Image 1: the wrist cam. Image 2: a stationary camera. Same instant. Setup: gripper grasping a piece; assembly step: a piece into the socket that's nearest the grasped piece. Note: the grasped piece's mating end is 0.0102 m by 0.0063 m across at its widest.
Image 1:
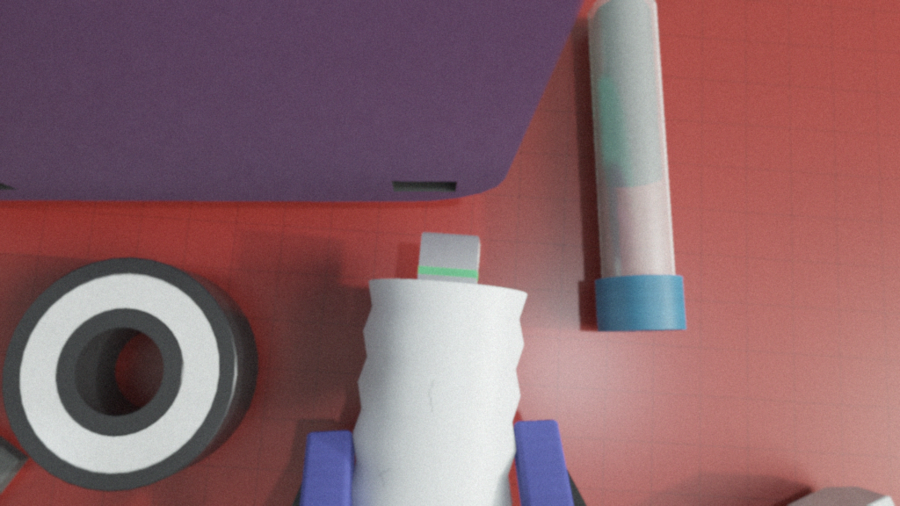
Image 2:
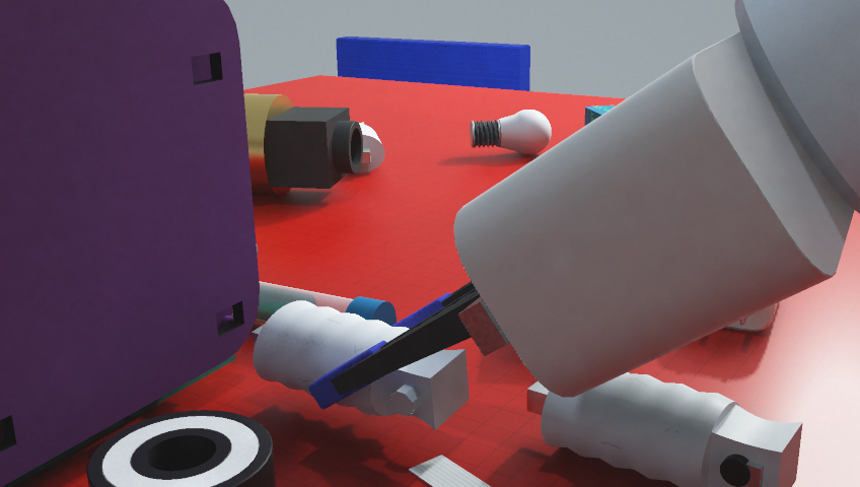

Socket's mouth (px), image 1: [424, 186]
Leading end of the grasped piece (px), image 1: [451, 237]
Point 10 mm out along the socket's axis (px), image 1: [424, 242]
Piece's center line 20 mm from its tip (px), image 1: [442, 347]
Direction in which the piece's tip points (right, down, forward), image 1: [0.09, -0.99, 0.15]
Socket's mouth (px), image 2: [230, 318]
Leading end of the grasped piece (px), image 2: [264, 333]
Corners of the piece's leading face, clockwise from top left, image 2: [251, 331], [274, 317], [277, 335], [254, 350]
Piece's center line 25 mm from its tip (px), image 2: [330, 353]
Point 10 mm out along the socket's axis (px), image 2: [257, 324]
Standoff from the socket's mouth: 8 mm
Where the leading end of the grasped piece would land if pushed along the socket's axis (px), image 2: [243, 328]
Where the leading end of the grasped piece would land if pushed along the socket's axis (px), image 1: [451, 193]
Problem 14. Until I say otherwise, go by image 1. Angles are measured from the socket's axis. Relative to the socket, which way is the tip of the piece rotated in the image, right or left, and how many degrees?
Right, 5 degrees
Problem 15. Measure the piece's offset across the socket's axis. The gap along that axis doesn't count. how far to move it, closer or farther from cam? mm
closer, 5 mm
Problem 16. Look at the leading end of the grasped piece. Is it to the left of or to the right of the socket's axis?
Right
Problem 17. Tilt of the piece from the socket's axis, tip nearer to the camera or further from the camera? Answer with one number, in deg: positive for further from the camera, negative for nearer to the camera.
0
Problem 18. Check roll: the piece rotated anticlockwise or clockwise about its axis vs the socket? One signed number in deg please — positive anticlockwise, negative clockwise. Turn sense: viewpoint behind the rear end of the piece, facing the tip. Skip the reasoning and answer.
6
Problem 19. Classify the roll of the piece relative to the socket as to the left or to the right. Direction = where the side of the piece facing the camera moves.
Left
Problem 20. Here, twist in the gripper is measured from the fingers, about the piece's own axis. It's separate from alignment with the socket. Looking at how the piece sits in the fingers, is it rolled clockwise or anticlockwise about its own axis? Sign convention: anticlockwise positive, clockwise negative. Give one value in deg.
6
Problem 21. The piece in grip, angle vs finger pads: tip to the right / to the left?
Right
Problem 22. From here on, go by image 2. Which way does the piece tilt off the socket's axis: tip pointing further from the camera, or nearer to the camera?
Further
